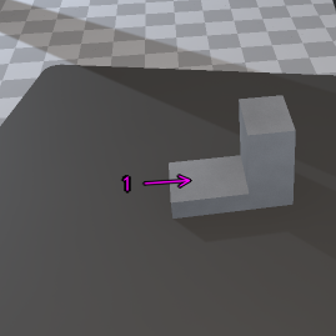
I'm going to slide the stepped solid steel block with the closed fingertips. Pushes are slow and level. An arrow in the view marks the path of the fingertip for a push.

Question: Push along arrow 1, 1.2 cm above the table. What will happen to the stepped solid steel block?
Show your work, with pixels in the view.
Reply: The push goes from [144, 183] to [189, 180].
In the view, it goes mostly right.
The center of mass is at [249, 161]. Projected to the push's height, it's at [250, 175].
The push's line passes through the center of mass.
Pushing right, through the center of mass, slides it with almost no turn.
Answer: It slides along with almost no turn.
